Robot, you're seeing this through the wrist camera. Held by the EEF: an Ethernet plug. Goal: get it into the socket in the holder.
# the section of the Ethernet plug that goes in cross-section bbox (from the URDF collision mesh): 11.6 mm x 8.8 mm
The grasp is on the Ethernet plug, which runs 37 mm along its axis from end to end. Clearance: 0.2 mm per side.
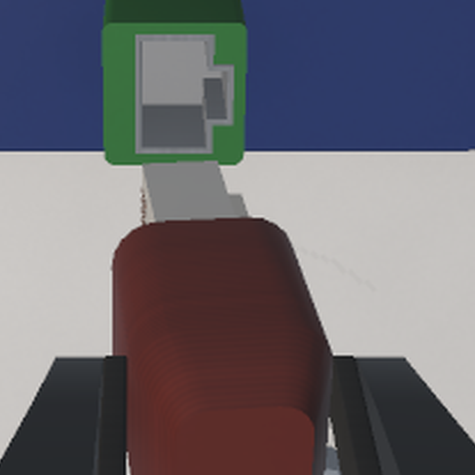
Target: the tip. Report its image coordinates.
(178, 220)
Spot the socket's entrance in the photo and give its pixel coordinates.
(174, 95)
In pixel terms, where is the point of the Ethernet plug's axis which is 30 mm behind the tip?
(227, 412)
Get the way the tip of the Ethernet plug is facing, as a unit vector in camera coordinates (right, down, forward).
[-0.11, -0.54, 0.84]
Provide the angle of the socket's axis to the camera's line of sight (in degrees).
18.2°
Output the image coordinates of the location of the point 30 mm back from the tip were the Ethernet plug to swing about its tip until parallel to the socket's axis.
(184, 380)
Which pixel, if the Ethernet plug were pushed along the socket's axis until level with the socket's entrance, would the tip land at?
(173, 95)
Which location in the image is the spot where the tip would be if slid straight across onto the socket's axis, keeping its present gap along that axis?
(179, 220)
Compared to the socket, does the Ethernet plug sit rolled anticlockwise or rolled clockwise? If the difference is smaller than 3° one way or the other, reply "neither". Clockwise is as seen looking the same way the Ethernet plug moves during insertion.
neither
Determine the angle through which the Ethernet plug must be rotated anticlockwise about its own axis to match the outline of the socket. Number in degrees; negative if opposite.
0.0
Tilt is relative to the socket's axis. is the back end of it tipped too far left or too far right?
right
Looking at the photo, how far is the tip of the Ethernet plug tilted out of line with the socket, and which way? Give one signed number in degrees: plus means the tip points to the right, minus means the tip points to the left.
-5.9°
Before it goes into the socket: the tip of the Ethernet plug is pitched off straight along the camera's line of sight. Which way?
Toward the lens
